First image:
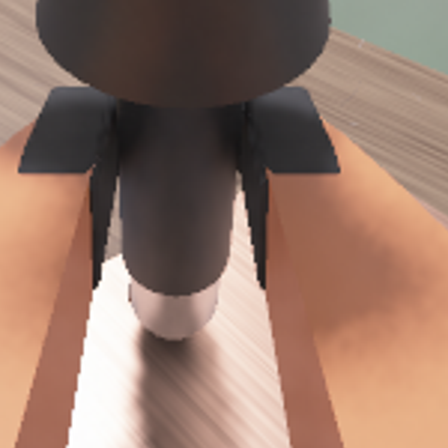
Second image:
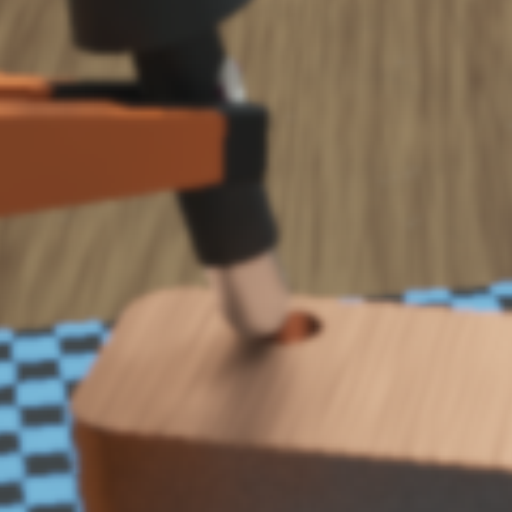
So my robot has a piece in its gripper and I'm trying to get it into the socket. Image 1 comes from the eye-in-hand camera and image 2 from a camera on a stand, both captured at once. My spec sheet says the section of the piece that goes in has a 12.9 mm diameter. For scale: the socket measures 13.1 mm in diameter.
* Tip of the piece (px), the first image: (173, 309)
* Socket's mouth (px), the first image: (170, 295)
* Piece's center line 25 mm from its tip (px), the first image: (177, 200)
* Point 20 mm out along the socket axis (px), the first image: (190, 195)
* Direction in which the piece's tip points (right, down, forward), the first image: [-0.02, 0.79, 0.61]
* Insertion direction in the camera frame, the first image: [-0.15, 0.88, 0.45]
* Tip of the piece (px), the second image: (261, 322)
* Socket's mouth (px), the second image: (285, 326)
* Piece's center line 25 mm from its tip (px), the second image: (220, 192)
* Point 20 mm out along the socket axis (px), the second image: (282, 220)
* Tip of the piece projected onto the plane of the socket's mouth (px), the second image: (261, 335)
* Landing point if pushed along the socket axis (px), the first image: (171, 321)

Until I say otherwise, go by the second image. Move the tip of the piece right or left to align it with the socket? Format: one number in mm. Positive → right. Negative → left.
4.4

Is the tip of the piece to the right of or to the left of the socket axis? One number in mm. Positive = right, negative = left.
-4.4

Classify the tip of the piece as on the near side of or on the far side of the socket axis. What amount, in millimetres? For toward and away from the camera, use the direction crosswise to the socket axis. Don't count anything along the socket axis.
3.0 mm to the near side

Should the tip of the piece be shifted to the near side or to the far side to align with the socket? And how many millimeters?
3.0 mm to the far side

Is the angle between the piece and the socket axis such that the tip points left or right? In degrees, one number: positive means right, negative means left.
13

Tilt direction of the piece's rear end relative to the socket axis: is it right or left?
Left
